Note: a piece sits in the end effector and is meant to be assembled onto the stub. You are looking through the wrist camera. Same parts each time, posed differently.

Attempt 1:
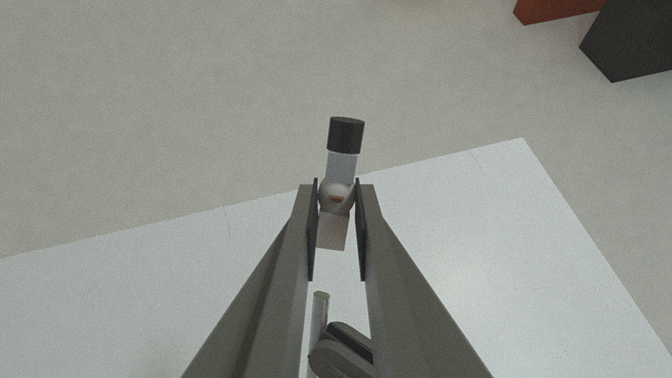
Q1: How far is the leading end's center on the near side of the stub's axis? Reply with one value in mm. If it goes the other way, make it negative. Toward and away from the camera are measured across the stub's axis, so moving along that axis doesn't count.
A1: -2.8
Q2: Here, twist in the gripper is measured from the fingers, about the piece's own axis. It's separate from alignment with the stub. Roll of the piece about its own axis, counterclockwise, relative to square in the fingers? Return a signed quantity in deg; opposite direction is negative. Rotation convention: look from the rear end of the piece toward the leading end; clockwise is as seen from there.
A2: -3
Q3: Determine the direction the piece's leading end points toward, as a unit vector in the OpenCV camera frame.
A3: [-0.13, 0.90, 0.41]

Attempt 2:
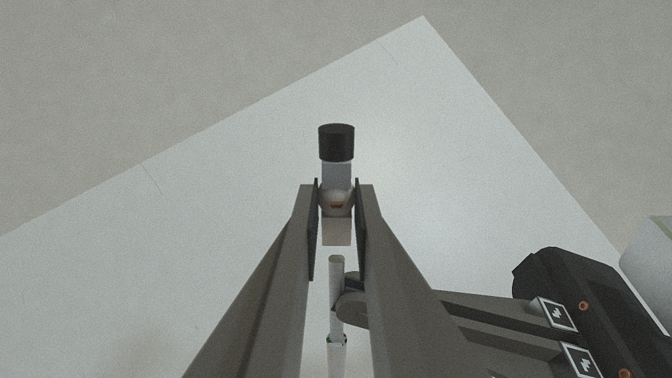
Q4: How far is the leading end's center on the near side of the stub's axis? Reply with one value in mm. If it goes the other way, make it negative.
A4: 0.0
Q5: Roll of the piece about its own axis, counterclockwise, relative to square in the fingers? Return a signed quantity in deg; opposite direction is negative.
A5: 0
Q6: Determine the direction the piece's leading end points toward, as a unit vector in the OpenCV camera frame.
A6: [0.01, 0.80, 0.61]
